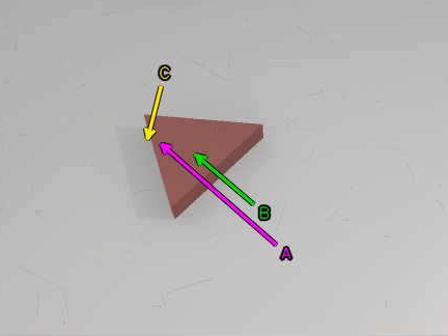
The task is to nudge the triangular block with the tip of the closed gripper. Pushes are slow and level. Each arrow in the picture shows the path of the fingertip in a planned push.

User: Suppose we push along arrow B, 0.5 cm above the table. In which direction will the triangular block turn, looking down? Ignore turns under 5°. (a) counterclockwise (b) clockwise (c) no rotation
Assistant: c
